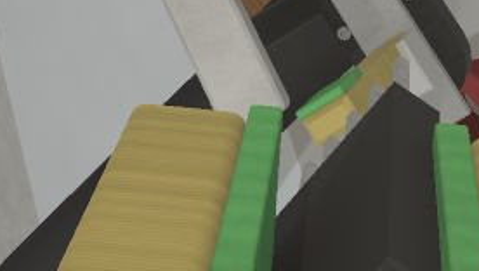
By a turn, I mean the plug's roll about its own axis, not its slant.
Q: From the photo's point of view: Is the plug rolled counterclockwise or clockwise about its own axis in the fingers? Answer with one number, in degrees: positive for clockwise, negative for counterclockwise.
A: 31
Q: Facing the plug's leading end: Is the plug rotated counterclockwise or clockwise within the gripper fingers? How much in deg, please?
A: 31 deg counterclockwise
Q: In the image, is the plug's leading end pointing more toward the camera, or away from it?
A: away
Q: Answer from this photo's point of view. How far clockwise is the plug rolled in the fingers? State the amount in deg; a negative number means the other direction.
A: 31
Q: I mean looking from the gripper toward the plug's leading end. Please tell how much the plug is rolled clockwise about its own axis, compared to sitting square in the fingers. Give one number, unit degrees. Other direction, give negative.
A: 31
